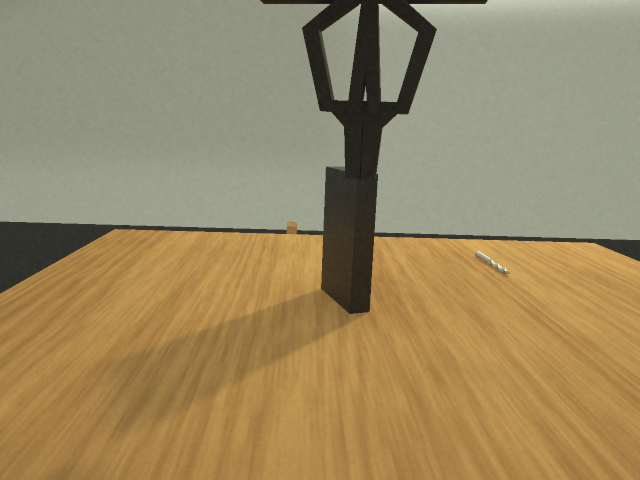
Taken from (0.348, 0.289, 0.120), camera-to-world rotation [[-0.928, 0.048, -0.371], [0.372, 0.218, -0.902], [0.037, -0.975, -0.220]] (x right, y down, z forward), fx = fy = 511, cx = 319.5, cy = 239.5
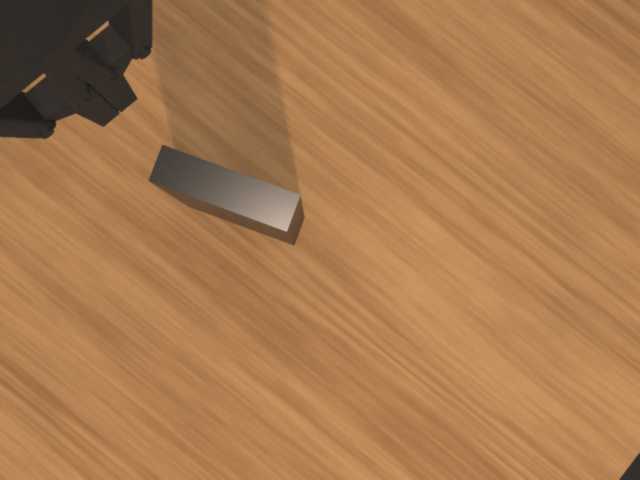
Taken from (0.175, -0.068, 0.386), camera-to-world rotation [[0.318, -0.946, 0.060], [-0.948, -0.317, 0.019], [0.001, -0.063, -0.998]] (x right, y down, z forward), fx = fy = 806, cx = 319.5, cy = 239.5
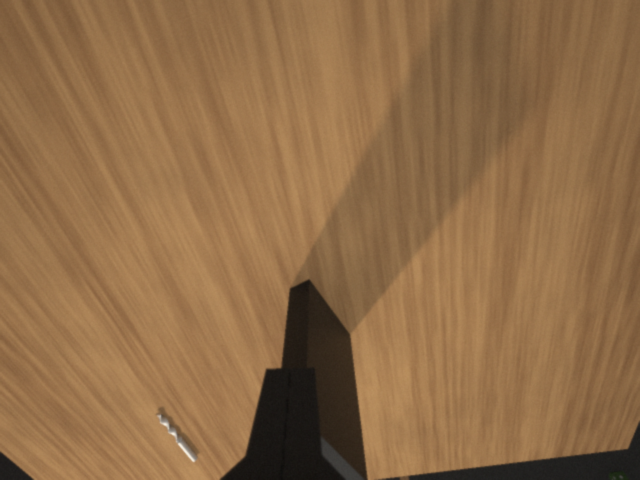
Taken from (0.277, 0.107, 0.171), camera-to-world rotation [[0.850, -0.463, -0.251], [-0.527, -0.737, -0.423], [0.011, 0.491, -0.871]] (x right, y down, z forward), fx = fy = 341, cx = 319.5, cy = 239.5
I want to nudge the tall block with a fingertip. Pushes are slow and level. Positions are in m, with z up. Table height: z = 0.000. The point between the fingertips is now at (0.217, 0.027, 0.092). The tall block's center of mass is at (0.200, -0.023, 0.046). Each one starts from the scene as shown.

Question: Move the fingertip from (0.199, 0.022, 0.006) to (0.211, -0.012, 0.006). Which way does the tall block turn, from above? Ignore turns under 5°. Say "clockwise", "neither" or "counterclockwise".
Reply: clockwise

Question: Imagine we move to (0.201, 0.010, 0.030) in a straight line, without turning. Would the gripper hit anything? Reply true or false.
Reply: true
